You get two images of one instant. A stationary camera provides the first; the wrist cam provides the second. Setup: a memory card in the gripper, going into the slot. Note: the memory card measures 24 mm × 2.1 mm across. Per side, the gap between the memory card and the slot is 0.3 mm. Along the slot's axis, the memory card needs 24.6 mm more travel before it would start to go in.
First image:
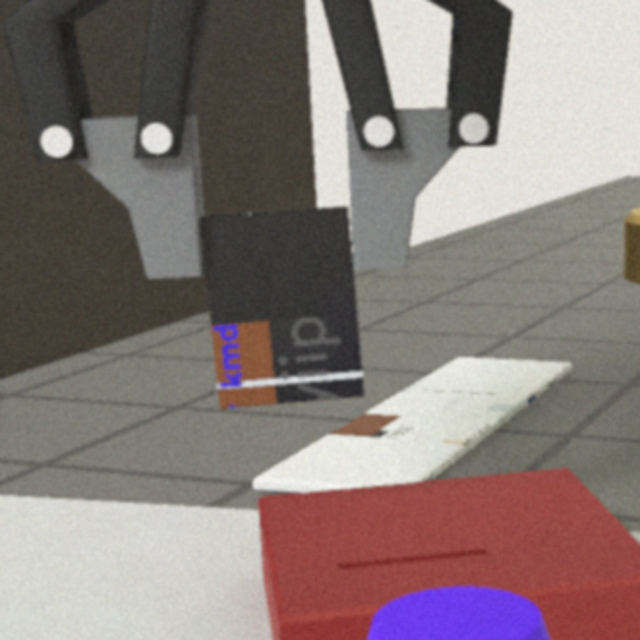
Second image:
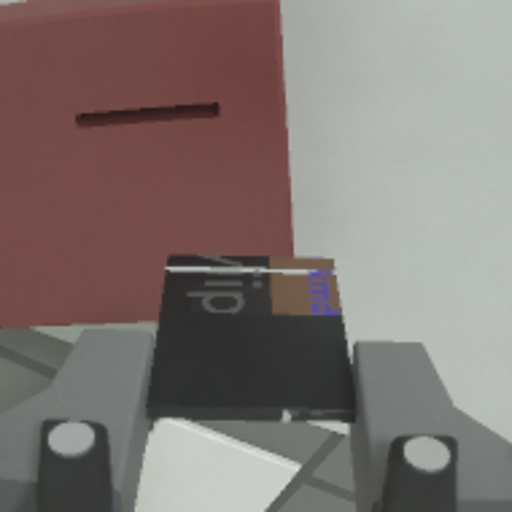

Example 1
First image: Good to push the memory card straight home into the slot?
No. Roll the memory card 6° anticlockwise, as seen from its tail end. Shift the memory card 19 mm to the right and 13 mm nearer to the camera. Then push it straight in.
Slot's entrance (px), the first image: (413, 559)
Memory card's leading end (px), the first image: (292, 401)
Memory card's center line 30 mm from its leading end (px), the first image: (275, 223)
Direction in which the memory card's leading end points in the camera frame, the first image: [0.06, 0.98, 0.20]
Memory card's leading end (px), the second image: (250, 261)
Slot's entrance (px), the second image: (146, 115)
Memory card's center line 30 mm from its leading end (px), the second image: (251, 403)
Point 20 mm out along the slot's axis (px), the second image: (125, 164)
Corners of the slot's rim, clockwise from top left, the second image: (74, 114), (218, 102), (220, 117), (77, 128)
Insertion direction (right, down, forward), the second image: [0.02, -0.57, 0.82]
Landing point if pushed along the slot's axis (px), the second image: (255, 187)
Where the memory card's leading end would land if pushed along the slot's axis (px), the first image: (301, 540)
